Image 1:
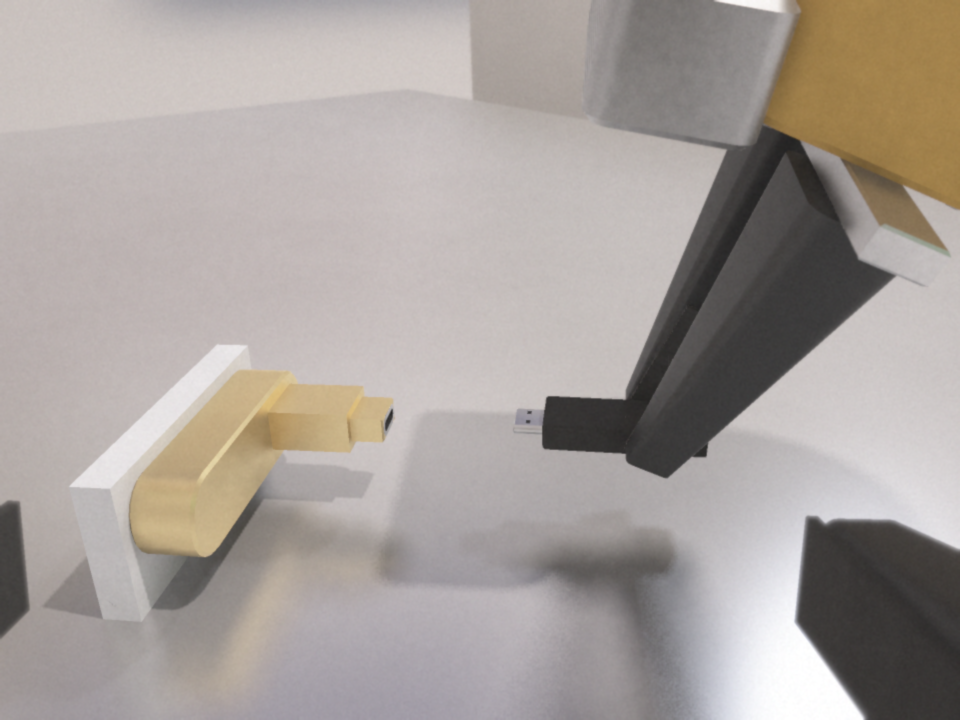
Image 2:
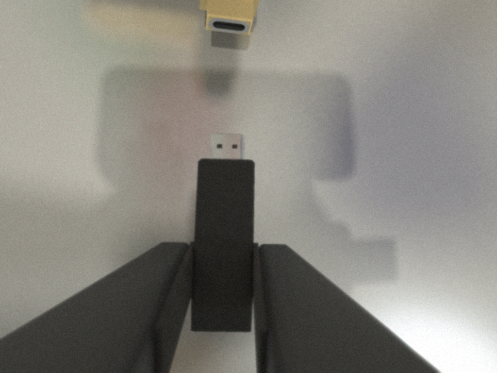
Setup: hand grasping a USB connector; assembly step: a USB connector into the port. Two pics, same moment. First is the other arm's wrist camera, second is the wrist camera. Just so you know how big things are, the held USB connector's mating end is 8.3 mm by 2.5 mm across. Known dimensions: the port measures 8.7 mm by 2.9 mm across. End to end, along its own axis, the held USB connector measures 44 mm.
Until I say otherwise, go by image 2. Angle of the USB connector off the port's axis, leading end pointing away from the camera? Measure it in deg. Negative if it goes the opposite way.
-1
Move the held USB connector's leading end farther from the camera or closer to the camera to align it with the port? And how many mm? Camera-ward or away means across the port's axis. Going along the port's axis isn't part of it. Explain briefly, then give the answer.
Image 2: leading end at (227, 134), port at (229, 26)
Image 1: leading end at (515, 420), port at (388, 419)
Let g be the gap along the axis, d the offset away from image 2's camera, and s the offset to the right in image 2
s ≈ 0.4 mm
In image 2 it looks 24.0 mm out along the axis: 0.79 g + 0.61 d = 24.0
In image 1 it looks -0.8 mm across the axis (down is positive): 0.83 d - 0.56 s = -0.8
Solving: g = 30.9 mm, d = -0.7 mm
Answer: farther, 0.7 mm
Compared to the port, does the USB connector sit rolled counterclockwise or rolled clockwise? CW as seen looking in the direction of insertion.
counterclockwise
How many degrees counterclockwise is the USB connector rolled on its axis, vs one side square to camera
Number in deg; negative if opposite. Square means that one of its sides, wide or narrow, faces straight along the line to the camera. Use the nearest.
3
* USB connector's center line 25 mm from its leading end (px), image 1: (620, 426)
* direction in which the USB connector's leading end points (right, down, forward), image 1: [-0.99, -0.04, 0.14]
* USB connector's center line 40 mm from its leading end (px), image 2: (222, 306)
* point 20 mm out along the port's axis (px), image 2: (227, 95)
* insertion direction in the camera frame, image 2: [0.01, -0.98, 0.20]
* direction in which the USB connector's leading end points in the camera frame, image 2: [0.02, -0.98, 0.19]
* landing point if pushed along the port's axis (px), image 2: (230, 24)
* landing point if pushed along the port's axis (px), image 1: (389, 416)
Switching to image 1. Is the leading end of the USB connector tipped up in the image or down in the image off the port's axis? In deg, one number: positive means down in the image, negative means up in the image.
-1
